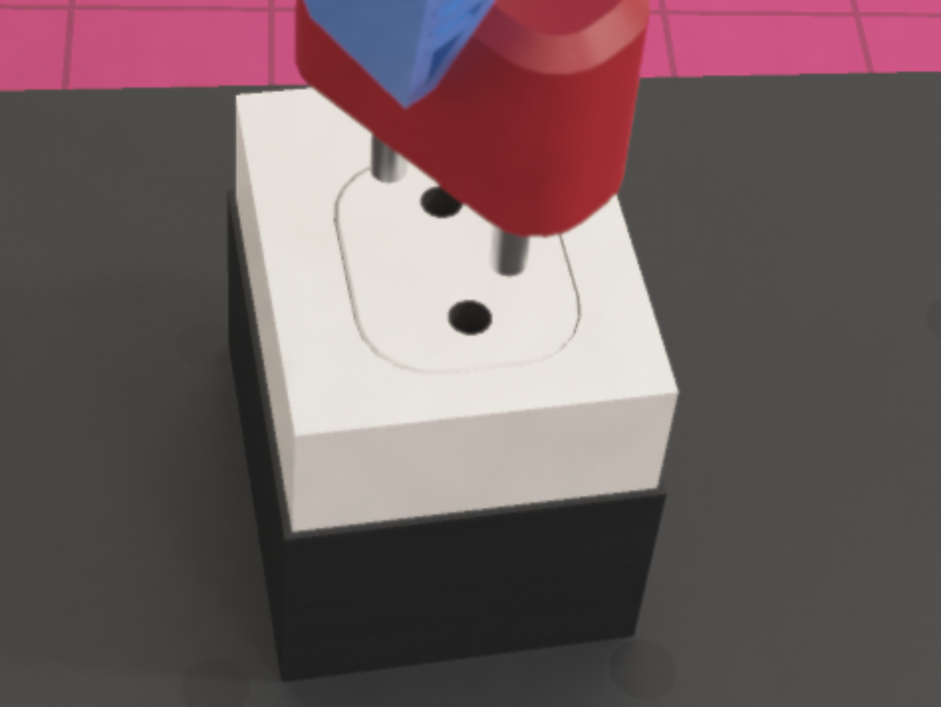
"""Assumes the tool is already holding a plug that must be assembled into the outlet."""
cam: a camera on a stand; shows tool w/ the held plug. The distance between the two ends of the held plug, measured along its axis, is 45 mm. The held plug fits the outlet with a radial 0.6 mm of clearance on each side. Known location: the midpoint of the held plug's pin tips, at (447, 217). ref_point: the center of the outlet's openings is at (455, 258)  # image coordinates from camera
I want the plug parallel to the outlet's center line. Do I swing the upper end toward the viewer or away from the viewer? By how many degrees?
1° away

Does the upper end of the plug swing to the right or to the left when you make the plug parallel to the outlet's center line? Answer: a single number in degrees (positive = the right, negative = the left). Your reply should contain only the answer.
1

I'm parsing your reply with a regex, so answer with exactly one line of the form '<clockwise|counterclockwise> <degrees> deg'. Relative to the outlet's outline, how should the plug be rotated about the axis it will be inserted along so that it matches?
clockwise 36 deg

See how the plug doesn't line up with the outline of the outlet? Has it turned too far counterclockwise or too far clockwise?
counterclockwise

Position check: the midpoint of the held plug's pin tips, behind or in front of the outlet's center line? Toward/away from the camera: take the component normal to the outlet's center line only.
In front

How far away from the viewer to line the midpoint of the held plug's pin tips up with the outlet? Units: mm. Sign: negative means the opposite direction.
14

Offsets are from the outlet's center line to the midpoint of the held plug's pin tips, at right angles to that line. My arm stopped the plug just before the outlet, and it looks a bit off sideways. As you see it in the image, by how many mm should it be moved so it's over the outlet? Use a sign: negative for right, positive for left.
-1 mm

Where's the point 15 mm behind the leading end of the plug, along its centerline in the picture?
(454, 129)

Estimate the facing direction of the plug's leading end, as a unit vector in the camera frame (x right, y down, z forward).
[-0.04, 0.68, 0.73]

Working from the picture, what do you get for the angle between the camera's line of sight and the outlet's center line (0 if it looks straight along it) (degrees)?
40

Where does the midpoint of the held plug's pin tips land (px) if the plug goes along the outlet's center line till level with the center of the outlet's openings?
(434, 342)
